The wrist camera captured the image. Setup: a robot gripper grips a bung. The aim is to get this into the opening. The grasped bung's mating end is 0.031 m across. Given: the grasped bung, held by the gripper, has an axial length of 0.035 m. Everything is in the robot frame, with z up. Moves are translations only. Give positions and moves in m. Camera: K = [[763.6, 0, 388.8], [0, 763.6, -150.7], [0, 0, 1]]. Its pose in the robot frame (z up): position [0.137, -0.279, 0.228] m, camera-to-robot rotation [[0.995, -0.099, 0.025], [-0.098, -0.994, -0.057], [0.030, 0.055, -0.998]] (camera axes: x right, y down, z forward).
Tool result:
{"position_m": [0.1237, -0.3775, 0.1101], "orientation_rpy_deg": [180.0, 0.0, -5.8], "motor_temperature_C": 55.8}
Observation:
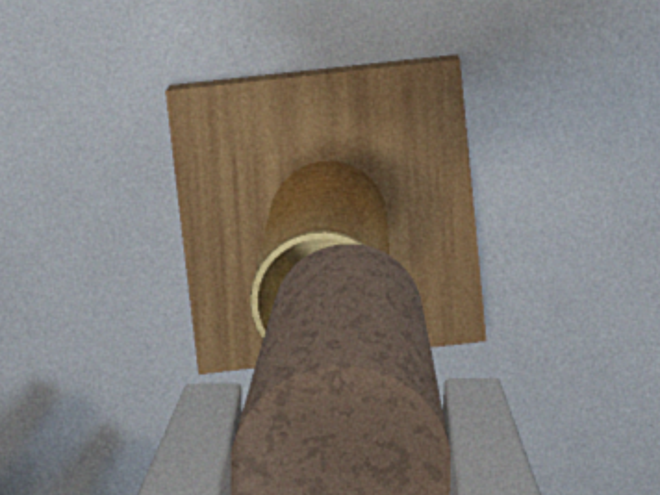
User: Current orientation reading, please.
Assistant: [180.0, 0.0, -5.8]

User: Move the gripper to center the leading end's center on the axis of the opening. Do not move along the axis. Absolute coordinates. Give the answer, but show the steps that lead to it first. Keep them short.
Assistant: Now at [0.1237, -0.3775, 0.1101]
Move by [-0.0103, -0.0244, 0.0000]
x: 0.1237 - 0.0103 = 0.1134
y: -0.3775 - 0.0244 = -0.4019
z: 0.1101 + 0.0000 = 0.1101
Final answer: [0.1134, -0.4019, 0.1101]
